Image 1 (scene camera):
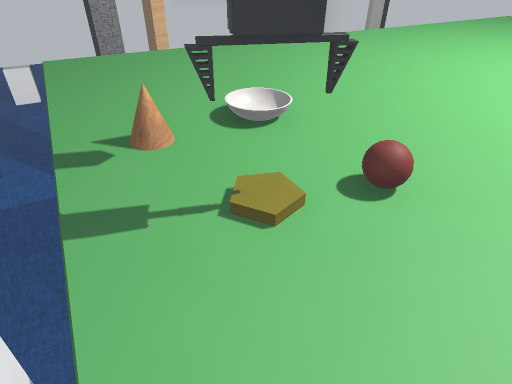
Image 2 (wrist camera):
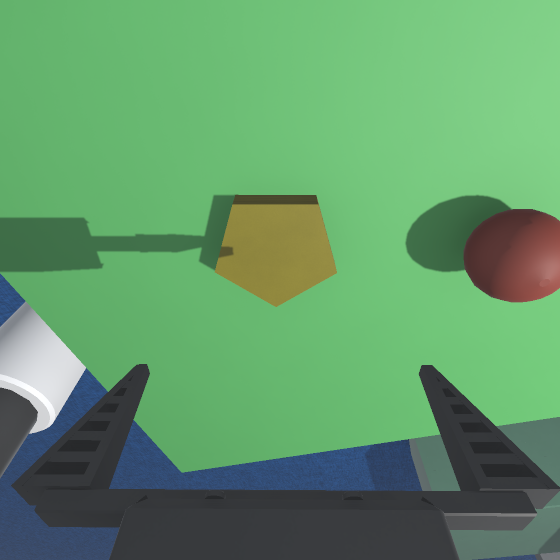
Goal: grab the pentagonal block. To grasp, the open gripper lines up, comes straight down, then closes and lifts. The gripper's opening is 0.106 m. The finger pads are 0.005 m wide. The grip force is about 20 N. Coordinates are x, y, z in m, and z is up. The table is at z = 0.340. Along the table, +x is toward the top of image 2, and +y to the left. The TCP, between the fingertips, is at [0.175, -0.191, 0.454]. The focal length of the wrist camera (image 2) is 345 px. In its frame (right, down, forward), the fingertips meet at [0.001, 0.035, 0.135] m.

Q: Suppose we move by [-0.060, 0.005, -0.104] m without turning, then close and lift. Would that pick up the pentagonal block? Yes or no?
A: No

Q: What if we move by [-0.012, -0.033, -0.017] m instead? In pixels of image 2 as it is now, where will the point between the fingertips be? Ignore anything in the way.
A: [356, 358]
